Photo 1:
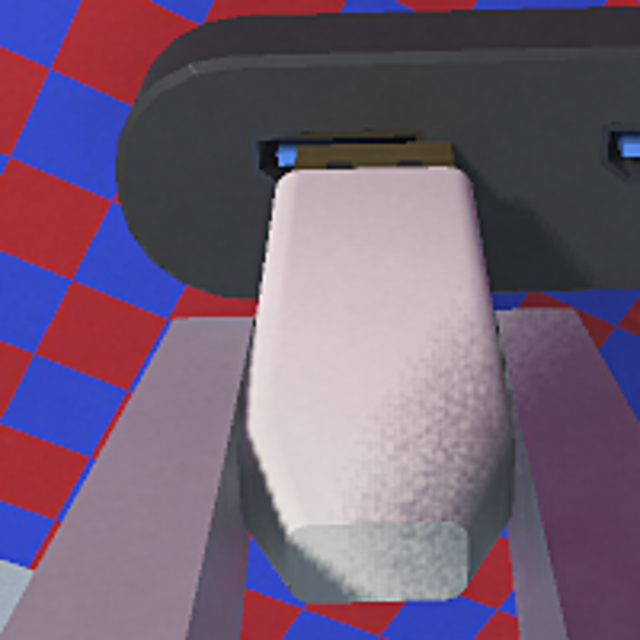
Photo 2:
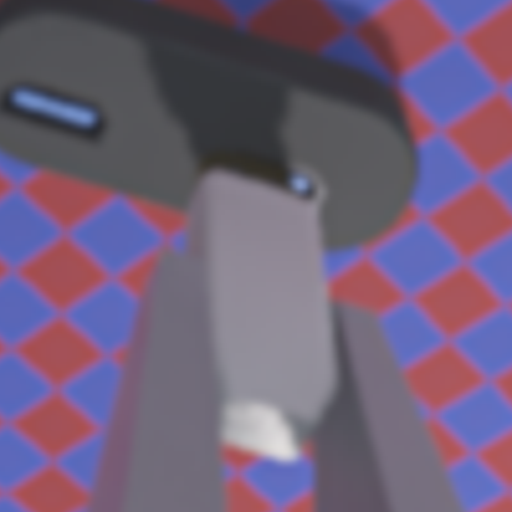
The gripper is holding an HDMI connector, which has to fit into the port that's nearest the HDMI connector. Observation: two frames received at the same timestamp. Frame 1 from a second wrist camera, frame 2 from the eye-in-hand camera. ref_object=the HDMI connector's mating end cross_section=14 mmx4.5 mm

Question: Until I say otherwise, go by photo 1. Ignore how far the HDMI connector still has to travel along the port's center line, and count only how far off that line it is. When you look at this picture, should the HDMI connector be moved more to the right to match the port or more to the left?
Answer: left

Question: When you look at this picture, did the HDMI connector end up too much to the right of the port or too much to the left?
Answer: right

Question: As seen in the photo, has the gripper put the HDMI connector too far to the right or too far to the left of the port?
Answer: It has put it too far to the right.
